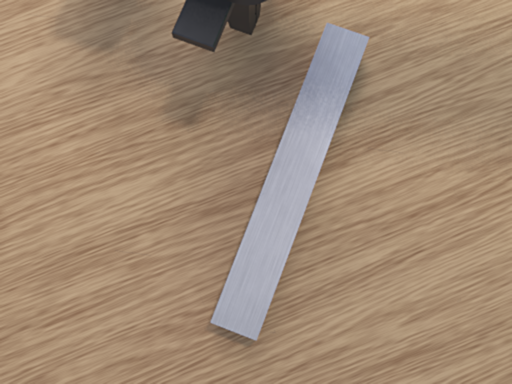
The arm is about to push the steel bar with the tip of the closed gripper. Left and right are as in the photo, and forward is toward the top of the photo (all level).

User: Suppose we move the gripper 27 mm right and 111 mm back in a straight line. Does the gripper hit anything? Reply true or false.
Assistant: true
